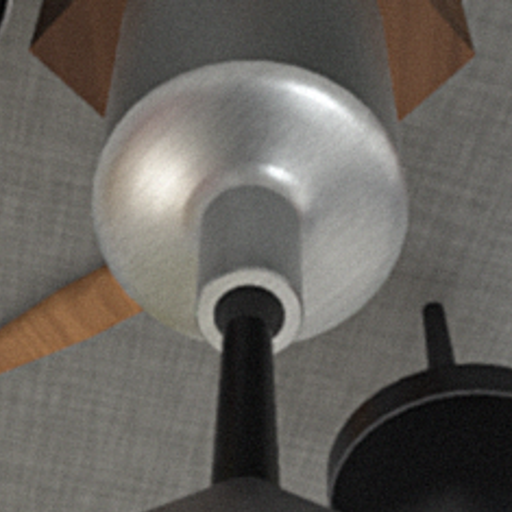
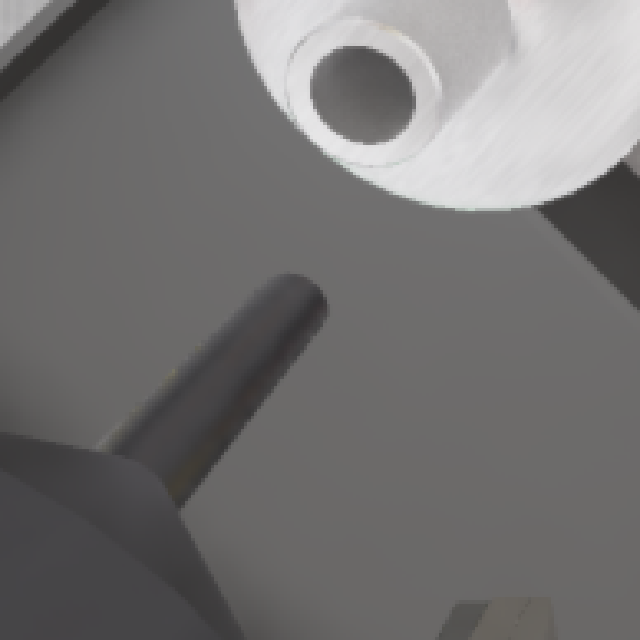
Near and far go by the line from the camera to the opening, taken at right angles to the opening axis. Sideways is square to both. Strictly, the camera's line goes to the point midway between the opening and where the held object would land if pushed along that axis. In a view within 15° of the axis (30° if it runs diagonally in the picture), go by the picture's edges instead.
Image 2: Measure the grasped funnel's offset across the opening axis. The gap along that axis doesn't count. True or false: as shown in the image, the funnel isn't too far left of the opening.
True
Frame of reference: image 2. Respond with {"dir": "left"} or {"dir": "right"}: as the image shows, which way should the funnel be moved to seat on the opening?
{"dir": "left"}
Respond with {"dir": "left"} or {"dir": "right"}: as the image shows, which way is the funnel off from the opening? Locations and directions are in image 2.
{"dir": "right"}
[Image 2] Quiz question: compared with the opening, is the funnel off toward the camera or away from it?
Away from it
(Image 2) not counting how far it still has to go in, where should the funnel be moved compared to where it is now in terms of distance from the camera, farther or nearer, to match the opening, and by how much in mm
nearer, 7.5 mm
